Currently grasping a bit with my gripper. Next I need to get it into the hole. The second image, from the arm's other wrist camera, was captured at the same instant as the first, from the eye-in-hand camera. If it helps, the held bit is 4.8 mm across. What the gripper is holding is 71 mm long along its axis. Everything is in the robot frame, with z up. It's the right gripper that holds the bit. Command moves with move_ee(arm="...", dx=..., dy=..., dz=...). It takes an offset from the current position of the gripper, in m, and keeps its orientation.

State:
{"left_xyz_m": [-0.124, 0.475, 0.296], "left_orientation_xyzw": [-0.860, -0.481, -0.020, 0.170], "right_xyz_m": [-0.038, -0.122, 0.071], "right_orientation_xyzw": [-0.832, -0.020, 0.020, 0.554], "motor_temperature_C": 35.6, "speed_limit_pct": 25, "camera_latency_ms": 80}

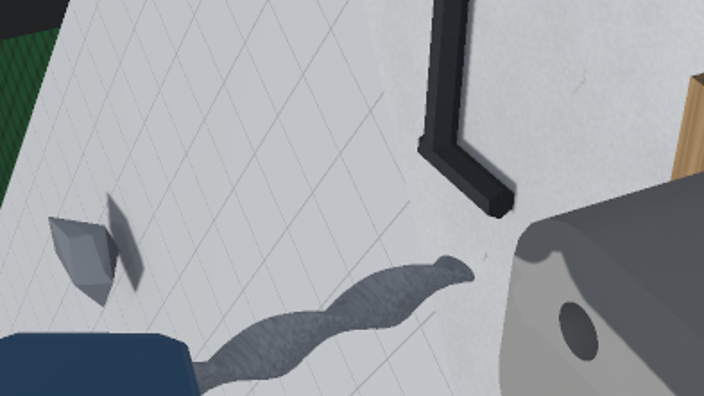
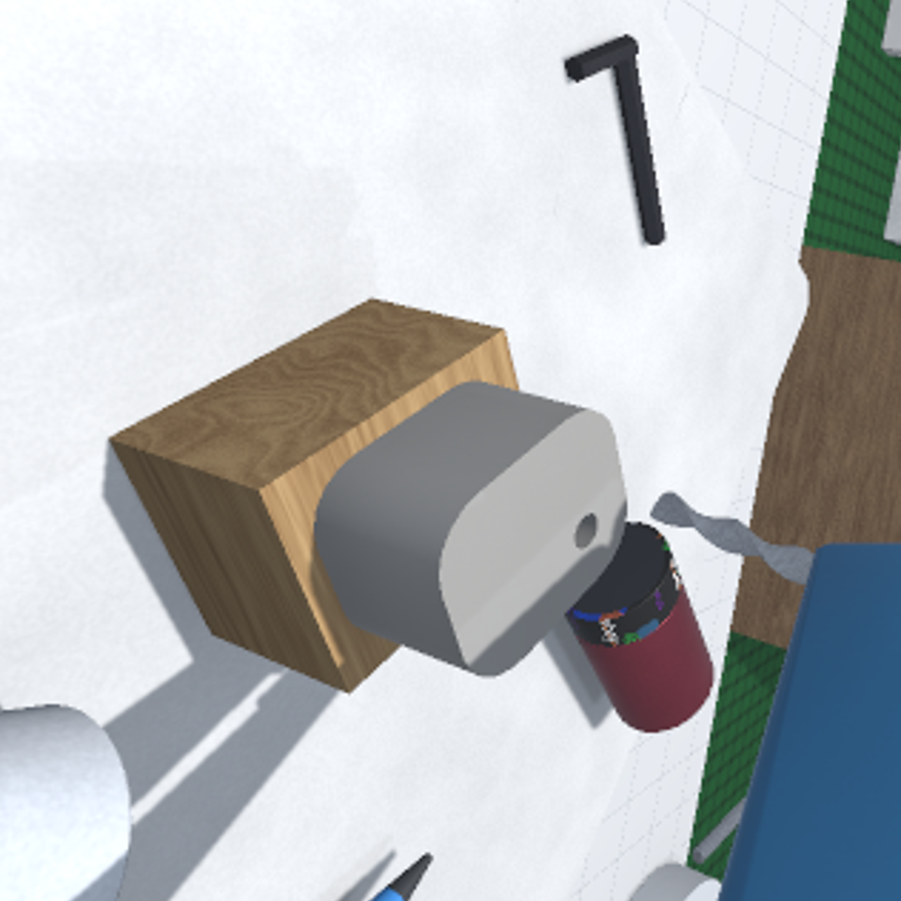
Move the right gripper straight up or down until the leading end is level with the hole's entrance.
move_ee(arm="right", dx=0.000, dy=0.000, dz=-0.006)
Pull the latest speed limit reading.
25%
